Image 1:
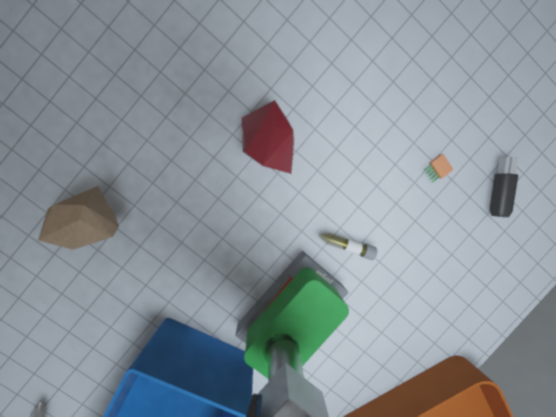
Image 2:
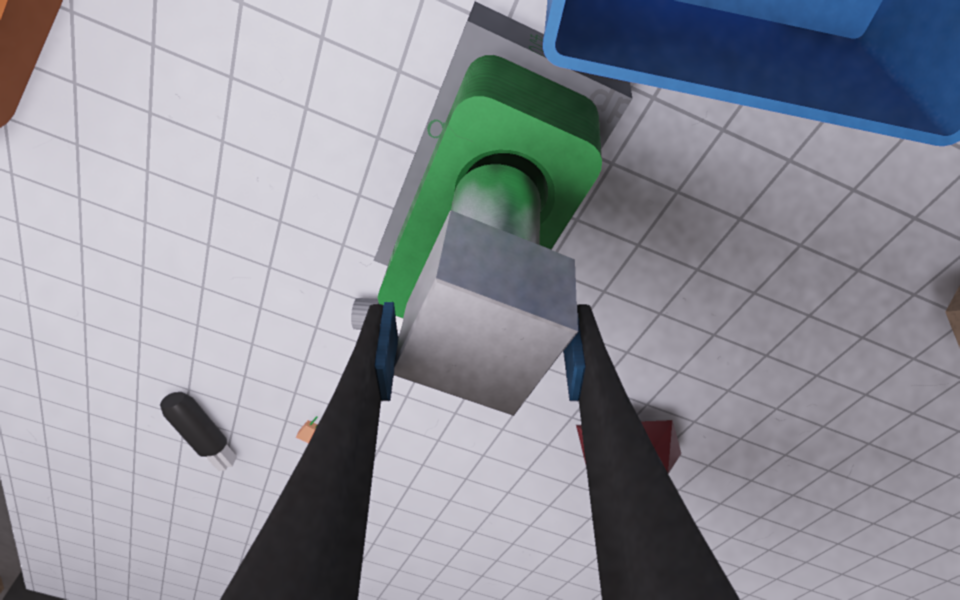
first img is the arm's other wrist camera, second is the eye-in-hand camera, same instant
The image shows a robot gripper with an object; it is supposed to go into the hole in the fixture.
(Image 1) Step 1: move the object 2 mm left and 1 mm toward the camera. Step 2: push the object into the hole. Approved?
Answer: Yes. It's already straight, so go ahead.
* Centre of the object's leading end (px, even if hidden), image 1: (283, 353)
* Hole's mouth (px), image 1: (281, 350)
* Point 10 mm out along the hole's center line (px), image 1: (282, 360)
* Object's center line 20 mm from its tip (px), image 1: (285, 373)
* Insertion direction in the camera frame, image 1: [-0.06, -0.10, 0.99]
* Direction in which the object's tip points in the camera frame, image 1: [-0.04, -0.10, 0.99]
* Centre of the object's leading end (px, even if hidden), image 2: (497, 199)
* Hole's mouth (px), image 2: (504, 195)
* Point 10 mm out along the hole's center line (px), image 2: (501, 215)
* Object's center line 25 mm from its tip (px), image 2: (490, 253)
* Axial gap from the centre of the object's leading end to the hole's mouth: 2 mm
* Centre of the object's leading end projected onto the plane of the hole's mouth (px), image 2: (498, 195)
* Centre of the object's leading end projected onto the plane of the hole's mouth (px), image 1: (283, 351)
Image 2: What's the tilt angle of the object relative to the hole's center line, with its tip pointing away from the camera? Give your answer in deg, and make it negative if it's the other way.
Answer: 0
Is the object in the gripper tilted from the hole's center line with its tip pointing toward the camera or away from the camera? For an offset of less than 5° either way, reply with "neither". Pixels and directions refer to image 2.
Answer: neither
